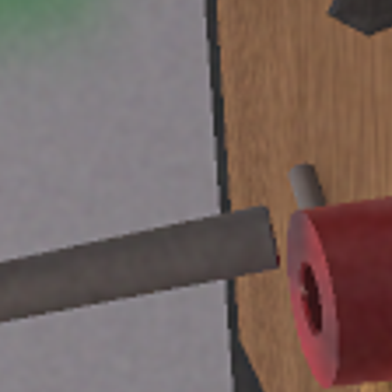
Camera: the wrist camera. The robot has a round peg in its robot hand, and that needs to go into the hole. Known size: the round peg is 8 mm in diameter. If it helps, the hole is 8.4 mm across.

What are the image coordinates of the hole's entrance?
x=310, y=298

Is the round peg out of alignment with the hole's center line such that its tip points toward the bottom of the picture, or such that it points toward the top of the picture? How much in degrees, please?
4 degrees up

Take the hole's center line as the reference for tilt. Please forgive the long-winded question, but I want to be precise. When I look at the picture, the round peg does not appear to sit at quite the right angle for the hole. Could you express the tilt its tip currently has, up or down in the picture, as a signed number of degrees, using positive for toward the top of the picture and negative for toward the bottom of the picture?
+4°

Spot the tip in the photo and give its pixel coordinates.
x=274, y=236

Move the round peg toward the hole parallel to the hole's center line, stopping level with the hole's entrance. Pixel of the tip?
x=300, y=232

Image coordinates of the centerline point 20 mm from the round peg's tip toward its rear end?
x=106, y=270

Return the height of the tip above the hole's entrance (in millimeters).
3.0

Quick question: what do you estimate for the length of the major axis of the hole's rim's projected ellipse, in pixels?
70

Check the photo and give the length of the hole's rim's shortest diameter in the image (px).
17

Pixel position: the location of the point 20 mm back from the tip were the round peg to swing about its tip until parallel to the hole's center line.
x=103, y=260

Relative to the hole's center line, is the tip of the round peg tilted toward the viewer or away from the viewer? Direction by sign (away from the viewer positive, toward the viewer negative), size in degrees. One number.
-10

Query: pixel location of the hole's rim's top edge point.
x=304, y=263

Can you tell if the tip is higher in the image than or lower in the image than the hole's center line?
higher

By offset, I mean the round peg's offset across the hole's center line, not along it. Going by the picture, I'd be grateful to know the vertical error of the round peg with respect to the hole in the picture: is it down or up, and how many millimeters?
Up, 8.0 mm
